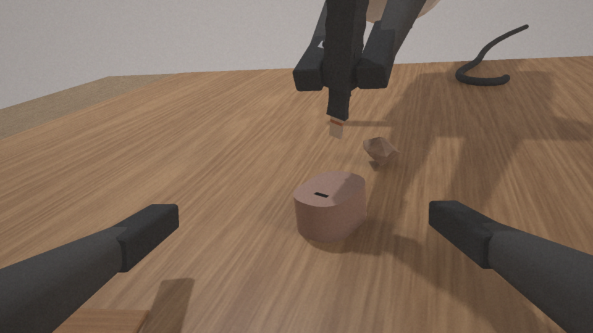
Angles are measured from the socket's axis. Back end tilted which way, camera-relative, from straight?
Toward the camera.
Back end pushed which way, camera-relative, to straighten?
Away from the camera.
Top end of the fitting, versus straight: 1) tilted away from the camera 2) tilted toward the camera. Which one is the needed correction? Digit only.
1
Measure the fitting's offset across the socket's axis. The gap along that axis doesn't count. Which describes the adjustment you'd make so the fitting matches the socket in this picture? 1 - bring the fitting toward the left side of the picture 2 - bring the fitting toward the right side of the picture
1
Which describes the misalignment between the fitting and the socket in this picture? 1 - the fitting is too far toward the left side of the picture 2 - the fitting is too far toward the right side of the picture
2
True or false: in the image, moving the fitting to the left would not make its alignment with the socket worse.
True
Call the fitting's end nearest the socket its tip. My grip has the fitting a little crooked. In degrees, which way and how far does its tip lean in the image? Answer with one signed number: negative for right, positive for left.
7°
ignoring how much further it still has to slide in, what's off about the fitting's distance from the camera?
it's too far
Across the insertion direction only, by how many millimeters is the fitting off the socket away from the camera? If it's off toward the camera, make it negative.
+17 mm
